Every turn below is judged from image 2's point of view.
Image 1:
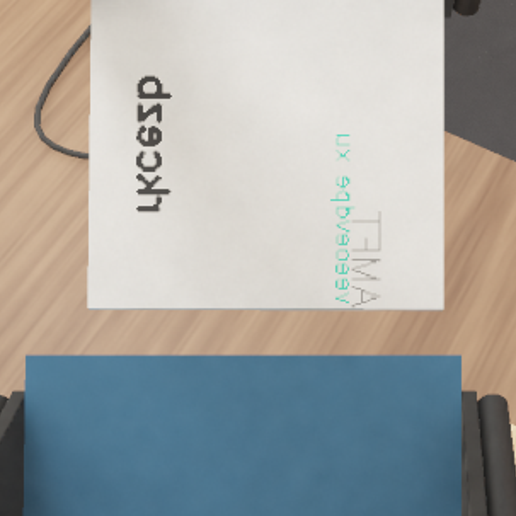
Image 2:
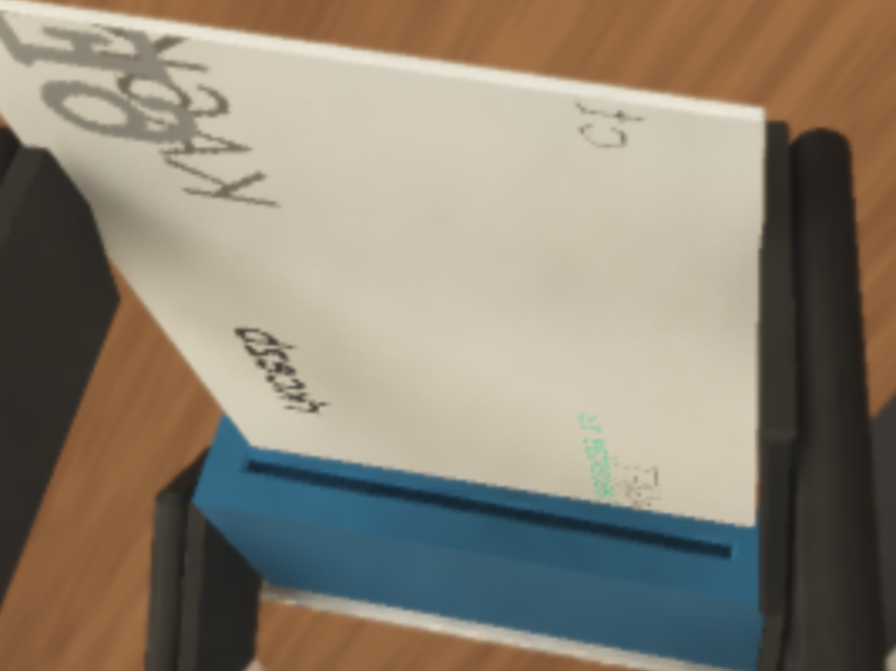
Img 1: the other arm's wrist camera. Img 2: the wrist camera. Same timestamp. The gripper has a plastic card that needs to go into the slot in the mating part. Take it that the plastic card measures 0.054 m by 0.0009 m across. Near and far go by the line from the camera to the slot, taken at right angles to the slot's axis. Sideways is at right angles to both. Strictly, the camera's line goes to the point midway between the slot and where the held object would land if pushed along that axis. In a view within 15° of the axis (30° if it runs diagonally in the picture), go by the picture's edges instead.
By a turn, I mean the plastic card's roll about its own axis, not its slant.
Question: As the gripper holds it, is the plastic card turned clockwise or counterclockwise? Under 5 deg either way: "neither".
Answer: Clockwise
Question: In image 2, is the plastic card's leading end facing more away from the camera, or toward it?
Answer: Away
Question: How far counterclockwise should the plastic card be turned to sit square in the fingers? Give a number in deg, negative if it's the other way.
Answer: 9
